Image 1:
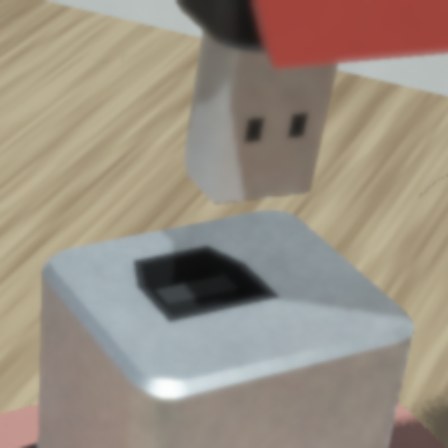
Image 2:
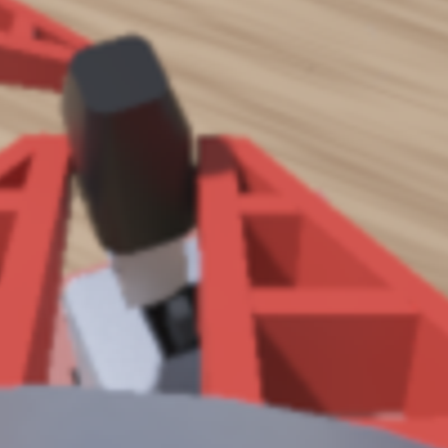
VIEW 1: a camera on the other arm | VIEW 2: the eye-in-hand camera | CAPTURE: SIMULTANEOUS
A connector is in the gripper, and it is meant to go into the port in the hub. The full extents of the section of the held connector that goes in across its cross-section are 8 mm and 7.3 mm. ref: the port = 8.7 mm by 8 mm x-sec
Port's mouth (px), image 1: [197, 280]
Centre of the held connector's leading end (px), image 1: [238, 176]
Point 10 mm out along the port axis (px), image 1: [209, 167]
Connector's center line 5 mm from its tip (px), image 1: [250, 113]
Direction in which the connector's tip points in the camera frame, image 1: [-0.11, 0.76, 0.64]
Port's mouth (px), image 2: [184, 315]
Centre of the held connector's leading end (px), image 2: [148, 272]
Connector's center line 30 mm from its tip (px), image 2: [119, 80]
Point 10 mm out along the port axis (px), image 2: [180, 264]
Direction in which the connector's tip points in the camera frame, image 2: [0.06, 0.65, 0.76]
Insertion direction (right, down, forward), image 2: [0.05, 0.69, 0.72]
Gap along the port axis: 11 mm
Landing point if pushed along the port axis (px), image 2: [155, 328]
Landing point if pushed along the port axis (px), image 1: [223, 303]

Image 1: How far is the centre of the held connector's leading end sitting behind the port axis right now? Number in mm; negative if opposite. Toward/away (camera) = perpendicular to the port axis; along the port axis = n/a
-3

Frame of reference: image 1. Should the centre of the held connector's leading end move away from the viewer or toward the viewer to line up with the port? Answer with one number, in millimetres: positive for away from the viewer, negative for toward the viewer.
3

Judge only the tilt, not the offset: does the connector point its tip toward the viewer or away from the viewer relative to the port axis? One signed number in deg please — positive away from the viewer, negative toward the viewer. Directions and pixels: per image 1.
0.3

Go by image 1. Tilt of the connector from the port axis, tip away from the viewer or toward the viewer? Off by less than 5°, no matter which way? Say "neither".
neither

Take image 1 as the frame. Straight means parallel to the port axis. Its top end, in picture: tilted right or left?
right

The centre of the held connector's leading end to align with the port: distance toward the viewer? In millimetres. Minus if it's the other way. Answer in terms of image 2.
-1

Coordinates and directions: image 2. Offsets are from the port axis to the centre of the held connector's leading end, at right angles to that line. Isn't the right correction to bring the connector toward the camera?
No

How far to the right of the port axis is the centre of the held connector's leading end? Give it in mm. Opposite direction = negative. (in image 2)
-4

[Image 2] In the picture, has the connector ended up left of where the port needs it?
Yes
